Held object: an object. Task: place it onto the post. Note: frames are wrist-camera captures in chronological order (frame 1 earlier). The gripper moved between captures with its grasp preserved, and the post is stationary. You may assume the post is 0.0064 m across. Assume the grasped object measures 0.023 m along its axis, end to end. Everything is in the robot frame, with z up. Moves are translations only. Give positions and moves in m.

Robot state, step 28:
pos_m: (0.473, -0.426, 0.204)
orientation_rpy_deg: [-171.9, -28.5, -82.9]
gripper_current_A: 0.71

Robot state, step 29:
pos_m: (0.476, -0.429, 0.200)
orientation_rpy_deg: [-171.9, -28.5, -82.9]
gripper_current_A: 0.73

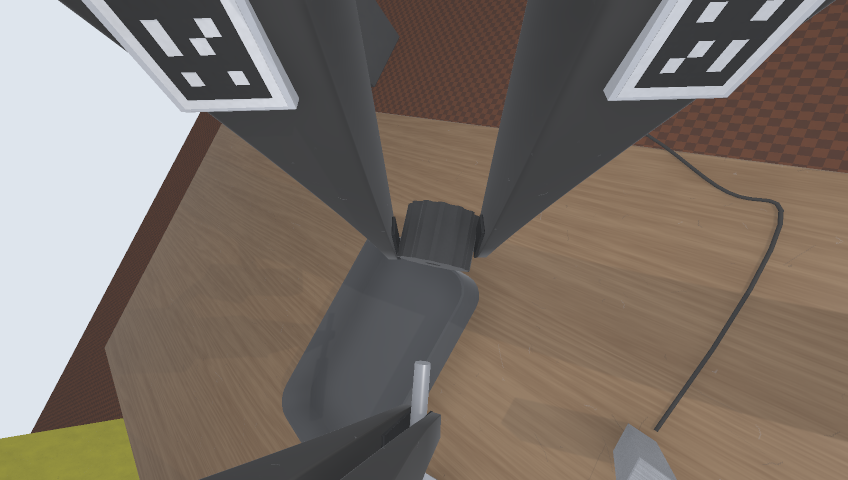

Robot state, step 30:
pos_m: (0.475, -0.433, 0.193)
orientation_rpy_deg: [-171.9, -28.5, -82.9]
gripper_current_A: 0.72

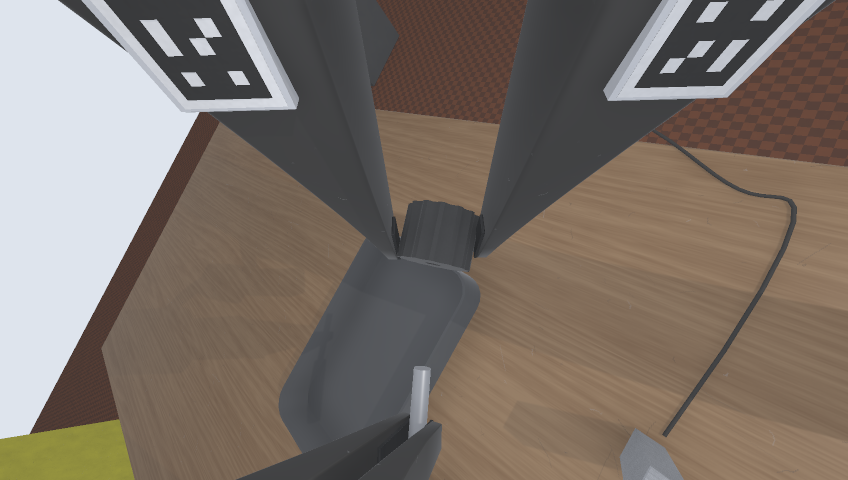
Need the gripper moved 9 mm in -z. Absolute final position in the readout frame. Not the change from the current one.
(0.475, -0.433, 0.184)
